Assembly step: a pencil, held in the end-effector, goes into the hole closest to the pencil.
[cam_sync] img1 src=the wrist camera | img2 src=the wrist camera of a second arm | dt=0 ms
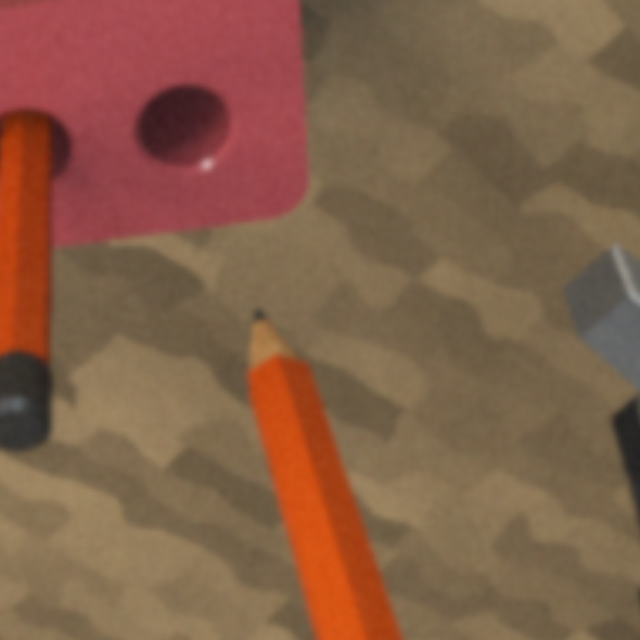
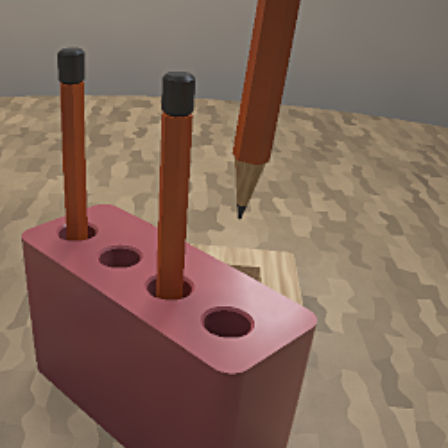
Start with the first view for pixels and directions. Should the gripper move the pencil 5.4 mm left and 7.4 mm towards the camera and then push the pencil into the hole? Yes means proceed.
No. Swing the pencil's rear end 4° left, pivoting on its leading end. Then make that move, and push it straight in.
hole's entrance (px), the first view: [185, 129]
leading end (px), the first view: [257, 311]
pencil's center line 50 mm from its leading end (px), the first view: [347, 605]
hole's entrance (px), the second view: [227, 321]
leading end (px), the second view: [239, 218]
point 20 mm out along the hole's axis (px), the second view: [235, 255]
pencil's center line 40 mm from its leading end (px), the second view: [272, 39]
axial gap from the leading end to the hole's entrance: 34.3 mm
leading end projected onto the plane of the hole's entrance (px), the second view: [225, 342]
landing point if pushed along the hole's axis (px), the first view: [231, 168]
